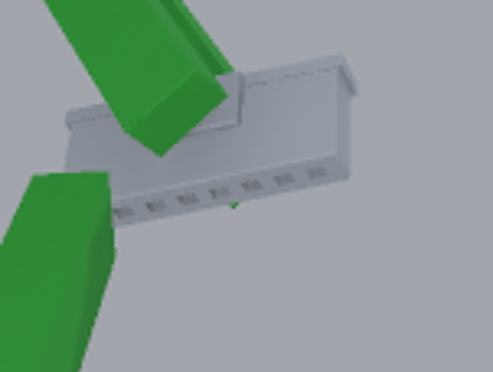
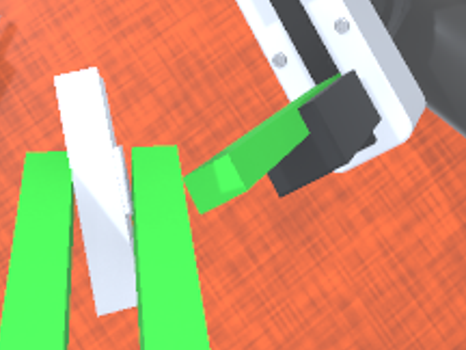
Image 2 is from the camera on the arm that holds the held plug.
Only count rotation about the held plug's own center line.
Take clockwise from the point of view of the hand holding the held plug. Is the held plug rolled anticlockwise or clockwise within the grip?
anticlockwise
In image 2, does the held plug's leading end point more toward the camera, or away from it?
away
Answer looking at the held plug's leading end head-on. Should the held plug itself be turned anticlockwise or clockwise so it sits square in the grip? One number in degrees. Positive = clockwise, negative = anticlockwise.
-11
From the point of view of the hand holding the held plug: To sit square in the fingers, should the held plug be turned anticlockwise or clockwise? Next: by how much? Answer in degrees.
11° clockwise
